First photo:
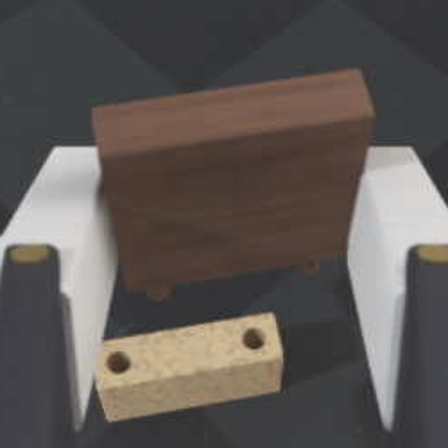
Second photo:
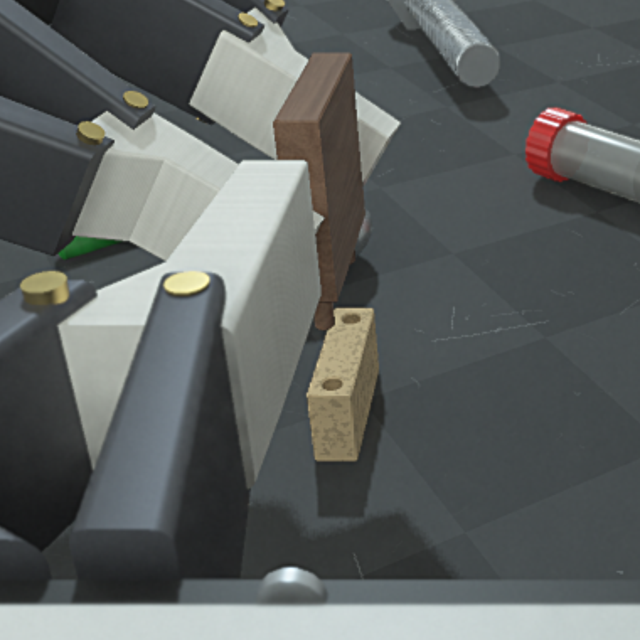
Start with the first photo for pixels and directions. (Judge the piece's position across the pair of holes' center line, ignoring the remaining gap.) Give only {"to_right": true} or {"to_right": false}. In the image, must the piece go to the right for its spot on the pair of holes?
{"to_right": false}
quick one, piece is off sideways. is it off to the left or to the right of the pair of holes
to the right
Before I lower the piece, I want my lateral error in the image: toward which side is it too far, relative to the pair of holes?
The right.
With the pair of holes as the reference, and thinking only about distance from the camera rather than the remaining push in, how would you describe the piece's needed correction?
Closer to the camera
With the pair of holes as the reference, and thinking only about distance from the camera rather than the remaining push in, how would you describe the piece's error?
Further from the camera than the target
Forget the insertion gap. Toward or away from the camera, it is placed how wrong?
Too far away from the camera
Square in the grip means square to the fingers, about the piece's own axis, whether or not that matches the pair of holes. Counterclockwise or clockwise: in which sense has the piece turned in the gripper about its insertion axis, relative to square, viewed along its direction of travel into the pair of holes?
Counterclockwise
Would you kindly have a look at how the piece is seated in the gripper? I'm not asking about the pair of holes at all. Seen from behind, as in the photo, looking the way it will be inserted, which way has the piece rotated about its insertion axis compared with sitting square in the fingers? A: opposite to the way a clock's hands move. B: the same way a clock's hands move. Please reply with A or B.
A
